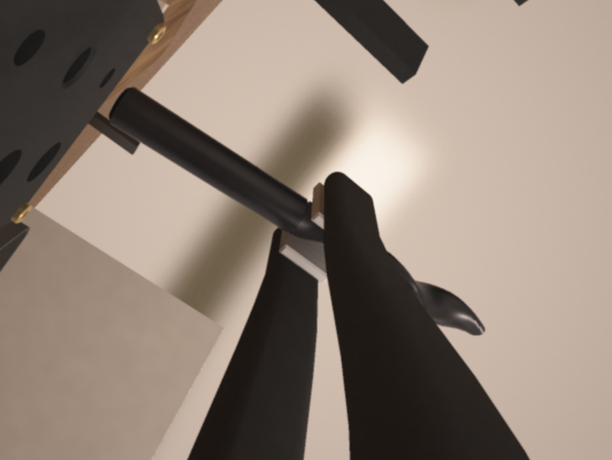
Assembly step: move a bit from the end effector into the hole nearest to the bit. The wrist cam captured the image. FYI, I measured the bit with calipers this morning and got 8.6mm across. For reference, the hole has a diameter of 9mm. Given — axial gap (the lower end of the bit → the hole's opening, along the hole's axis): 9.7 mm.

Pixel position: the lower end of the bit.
[118, 103]
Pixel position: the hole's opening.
[79, 67]
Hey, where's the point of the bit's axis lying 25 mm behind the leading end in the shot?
[228, 172]
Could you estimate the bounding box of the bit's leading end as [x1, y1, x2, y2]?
[108, 88, 128, 117]
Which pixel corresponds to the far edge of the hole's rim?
[84, 70]
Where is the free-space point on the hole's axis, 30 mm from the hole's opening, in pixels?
[206, 162]
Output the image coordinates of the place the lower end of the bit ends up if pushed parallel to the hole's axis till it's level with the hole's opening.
[73, 69]
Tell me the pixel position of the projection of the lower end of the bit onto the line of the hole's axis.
[123, 100]
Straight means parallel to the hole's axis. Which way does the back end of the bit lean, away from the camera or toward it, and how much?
Toward the camera, 2 degrees.
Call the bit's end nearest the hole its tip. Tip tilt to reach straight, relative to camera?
2° toward the camera.
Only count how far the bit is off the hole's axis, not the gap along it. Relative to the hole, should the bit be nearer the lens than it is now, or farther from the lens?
Farther
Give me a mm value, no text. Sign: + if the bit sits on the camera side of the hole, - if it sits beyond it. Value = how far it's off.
2.2
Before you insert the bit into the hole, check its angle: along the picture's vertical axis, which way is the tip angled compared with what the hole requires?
Down
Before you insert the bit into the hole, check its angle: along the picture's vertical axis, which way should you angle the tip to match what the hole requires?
Up
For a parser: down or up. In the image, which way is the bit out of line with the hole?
down
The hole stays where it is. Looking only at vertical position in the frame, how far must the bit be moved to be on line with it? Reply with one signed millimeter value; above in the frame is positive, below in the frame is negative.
+1.0 mm
